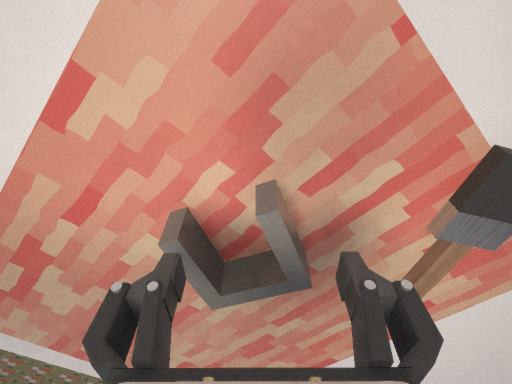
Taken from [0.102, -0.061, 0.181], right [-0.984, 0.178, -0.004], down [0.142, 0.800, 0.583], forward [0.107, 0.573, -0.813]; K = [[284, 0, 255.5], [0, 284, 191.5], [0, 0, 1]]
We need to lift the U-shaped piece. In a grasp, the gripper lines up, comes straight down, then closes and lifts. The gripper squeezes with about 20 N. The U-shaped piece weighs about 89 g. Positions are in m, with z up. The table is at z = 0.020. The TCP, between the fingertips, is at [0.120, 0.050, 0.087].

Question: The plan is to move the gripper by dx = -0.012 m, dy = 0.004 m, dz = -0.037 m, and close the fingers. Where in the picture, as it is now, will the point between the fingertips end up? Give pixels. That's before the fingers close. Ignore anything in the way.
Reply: [280, 219]

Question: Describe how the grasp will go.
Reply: It's held firmly, and lifts cleanly.
